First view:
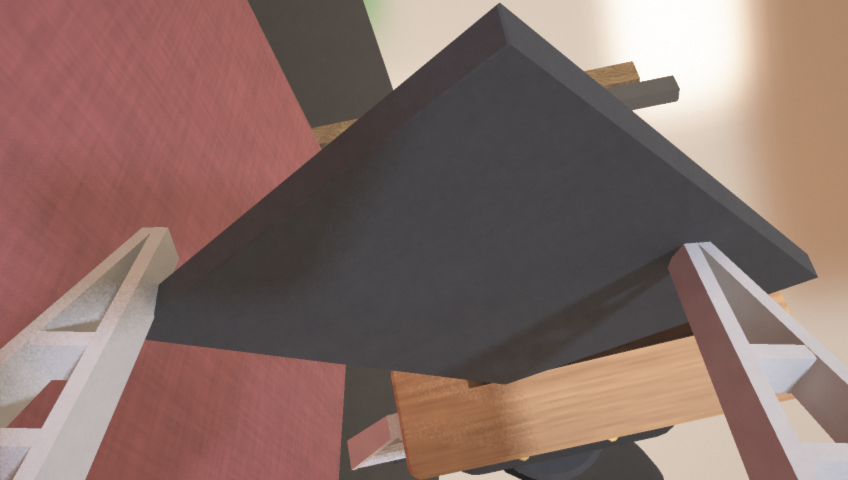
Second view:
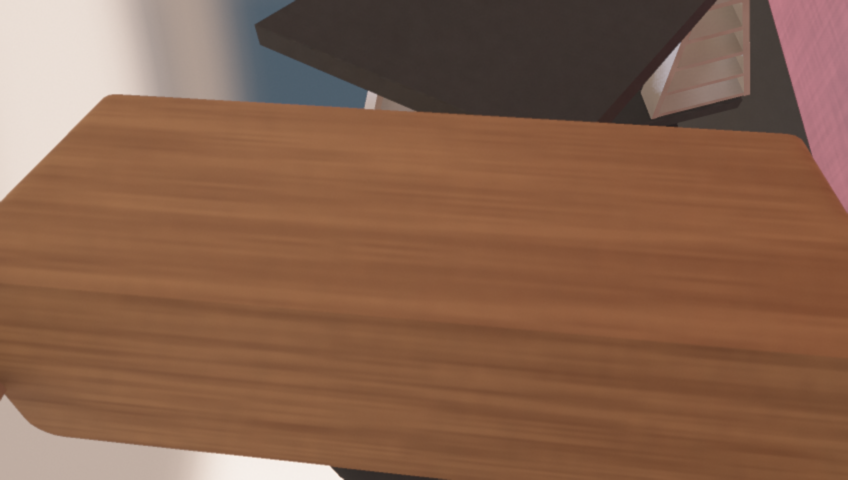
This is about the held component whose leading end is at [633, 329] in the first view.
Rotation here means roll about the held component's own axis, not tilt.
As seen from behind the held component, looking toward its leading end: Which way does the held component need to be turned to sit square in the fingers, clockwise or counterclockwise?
clockwise

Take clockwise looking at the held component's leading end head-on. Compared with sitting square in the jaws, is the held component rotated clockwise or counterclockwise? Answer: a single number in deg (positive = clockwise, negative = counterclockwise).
12

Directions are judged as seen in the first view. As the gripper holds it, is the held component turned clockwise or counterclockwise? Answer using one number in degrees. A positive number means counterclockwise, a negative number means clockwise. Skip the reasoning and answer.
12

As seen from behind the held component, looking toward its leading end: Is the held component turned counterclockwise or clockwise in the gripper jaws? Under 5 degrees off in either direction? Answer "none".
counterclockwise
